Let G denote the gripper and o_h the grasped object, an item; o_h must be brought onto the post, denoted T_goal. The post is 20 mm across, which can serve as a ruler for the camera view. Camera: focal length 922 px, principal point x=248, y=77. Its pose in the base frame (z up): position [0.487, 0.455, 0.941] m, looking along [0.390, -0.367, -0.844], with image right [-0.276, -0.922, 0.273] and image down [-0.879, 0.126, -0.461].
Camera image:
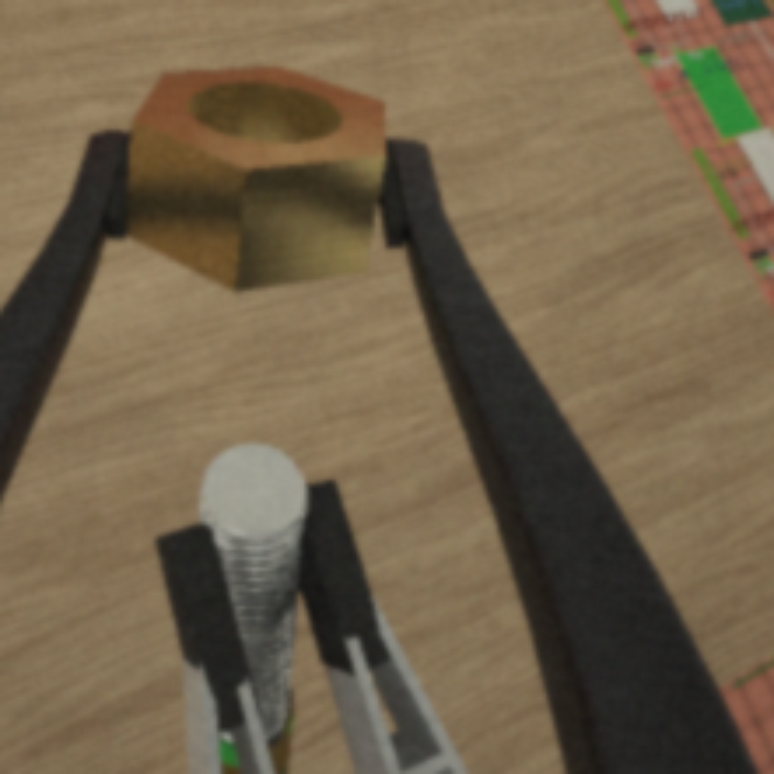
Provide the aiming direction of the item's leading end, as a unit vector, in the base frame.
[-0.66, 0.07, -0.75]
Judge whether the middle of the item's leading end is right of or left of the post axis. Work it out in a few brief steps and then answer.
Leading end at x=253, y=221, post at x=253, y=486
Gap along the axis ≈ 66.7 mm
Pushed straight on, it lands at x=245, y=510
Its miss has a component of 6.9 px left
Scale that way ≈ 5.54 px/mm
Offset = 6.9 / 5.54 = 1.2 mm
Answer: left
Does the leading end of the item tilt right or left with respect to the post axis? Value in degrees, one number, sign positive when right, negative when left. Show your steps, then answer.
Leading end at x=253, y=221
10 mm back along its center line: x=260, y=157
If it were straight, that would be at x=255, y=164
The difference has a component of 4.9 px right
At about 7.36 px/mm, that's 4.9 / 7.36 = 0.7 mm
Its tail end leans asin(0.7 / 10) = 4° that way, so its leading end points left
Answer: -4
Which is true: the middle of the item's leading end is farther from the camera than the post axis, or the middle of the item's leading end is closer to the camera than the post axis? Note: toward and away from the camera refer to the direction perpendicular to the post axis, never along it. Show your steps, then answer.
Leading end at x=253, y=221, post at x=253, y=486
Gap along the axis ≈ 66.7 mm
Pushed straight on, it lands at x=245, y=510
Its miss has a component of 23.9 px closer to the camera
Scale that way ≈ 5.05 px/mm
Offset = 23.9 / 5.05 = 4.7 mm
Answer: closer
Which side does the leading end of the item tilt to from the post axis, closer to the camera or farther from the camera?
closer
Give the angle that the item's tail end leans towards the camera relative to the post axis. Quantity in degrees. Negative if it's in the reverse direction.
-11
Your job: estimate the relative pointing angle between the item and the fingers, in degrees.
98
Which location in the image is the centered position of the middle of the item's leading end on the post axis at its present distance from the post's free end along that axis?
x=263, y=200
